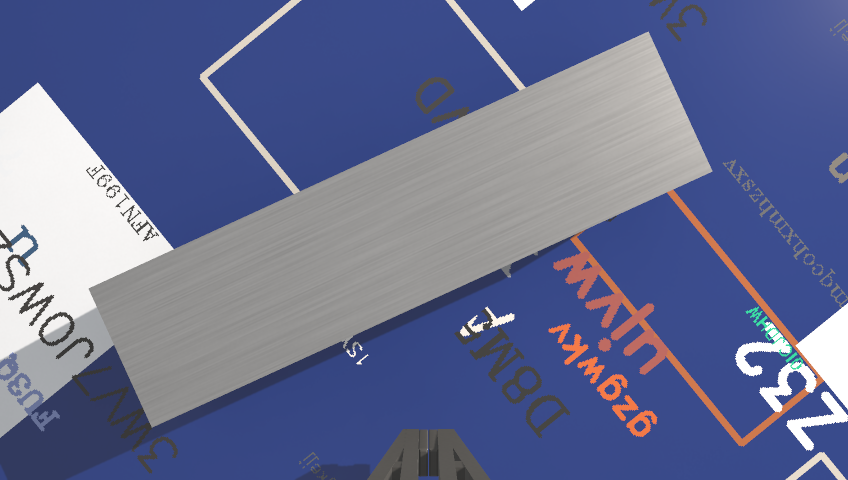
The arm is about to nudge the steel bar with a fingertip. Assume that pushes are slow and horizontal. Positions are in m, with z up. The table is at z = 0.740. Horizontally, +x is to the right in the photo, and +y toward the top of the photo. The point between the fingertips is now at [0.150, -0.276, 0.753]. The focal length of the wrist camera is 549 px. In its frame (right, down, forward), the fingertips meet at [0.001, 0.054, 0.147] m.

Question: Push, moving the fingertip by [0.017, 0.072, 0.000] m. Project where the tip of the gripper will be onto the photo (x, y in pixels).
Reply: [491, 170]

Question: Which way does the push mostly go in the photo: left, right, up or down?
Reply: up

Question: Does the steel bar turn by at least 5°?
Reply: Yes.
